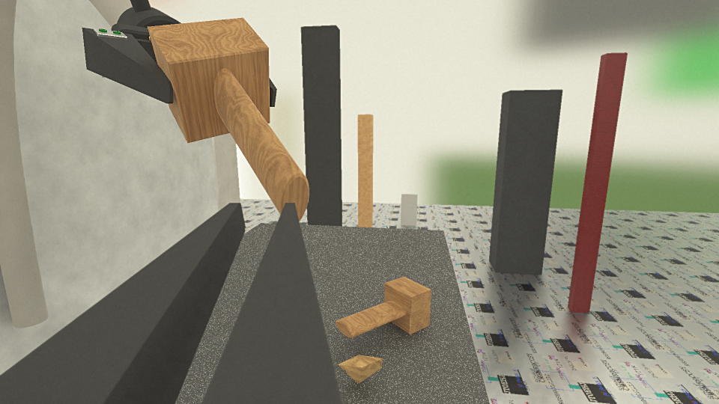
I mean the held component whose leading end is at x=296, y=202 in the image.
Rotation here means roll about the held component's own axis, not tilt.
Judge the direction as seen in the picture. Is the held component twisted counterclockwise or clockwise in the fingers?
counterclockwise

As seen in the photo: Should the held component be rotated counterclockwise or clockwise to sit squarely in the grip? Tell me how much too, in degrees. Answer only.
16 degrees clockwise

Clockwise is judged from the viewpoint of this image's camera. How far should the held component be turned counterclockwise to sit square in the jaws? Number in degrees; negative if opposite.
-16
